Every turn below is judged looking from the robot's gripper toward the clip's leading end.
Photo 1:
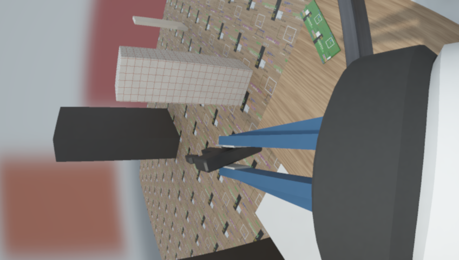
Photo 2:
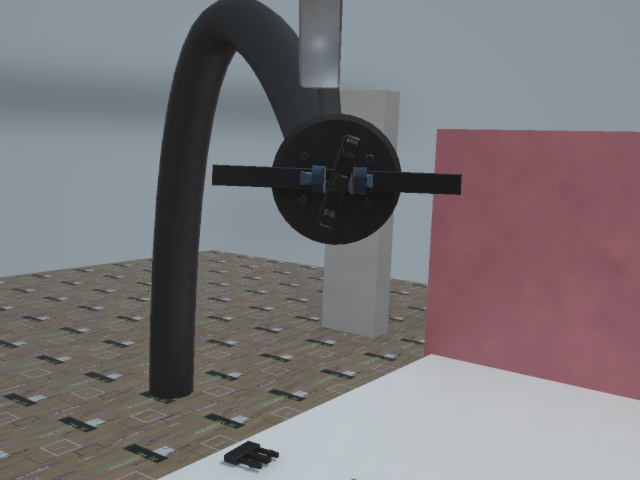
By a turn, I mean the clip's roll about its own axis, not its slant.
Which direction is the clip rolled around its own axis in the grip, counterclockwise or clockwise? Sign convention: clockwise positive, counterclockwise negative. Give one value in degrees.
-15.4
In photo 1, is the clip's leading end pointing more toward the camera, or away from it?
away
